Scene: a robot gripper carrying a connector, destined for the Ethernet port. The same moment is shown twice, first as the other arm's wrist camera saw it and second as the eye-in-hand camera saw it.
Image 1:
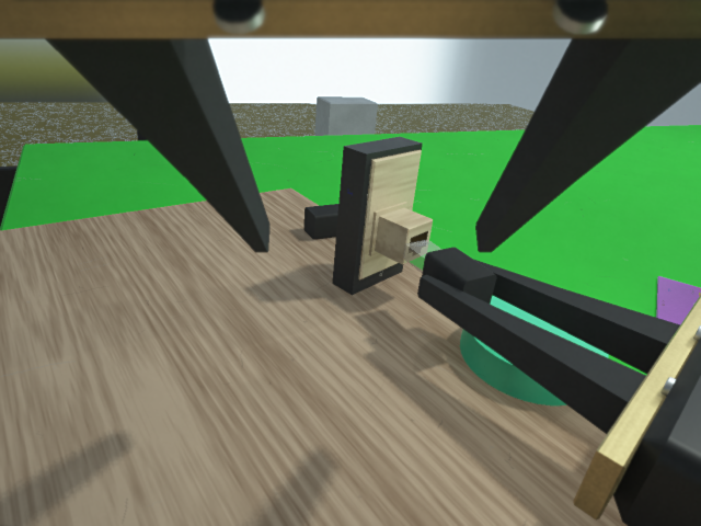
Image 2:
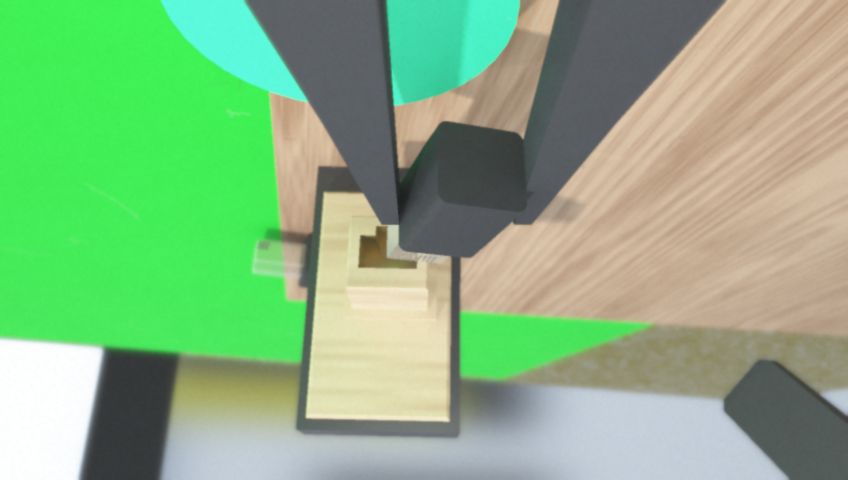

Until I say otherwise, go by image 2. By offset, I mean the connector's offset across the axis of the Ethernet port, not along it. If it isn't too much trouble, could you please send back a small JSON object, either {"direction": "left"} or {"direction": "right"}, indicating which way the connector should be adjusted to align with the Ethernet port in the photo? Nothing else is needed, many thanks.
{"direction": "left"}
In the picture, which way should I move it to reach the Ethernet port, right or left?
left
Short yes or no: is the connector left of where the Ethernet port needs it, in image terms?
No
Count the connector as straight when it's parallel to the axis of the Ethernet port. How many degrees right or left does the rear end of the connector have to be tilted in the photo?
17° left.
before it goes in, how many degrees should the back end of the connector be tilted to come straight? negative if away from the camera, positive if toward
-2°
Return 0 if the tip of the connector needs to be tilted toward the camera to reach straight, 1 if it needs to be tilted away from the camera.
0
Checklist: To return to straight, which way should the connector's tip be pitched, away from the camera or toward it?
The tip should be pitched 2° toward the camera.
